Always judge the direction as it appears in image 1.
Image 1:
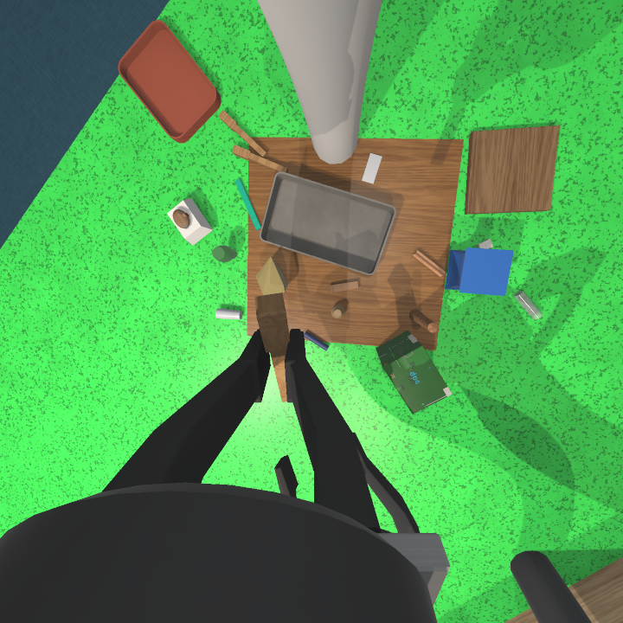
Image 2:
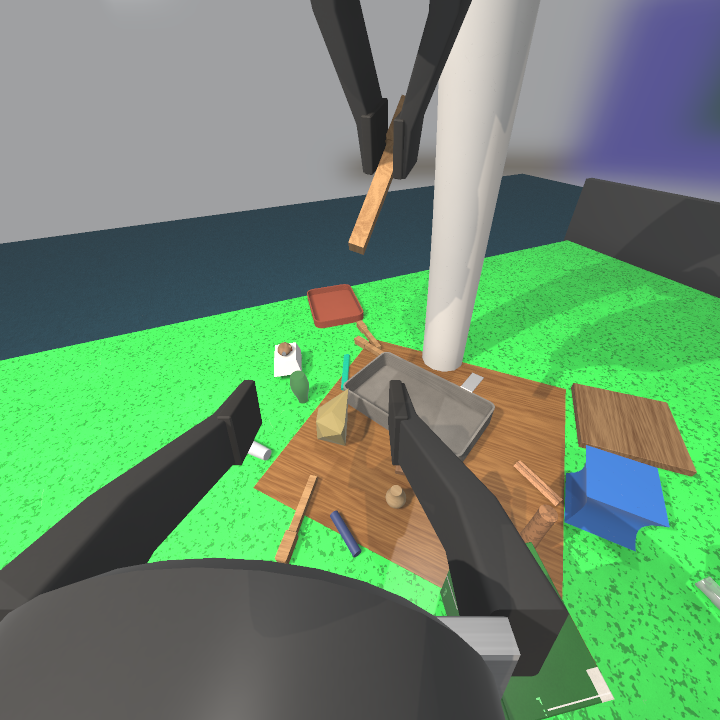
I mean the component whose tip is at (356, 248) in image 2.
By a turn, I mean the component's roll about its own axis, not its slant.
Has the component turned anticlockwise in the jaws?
Yes

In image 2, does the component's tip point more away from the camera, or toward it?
Toward
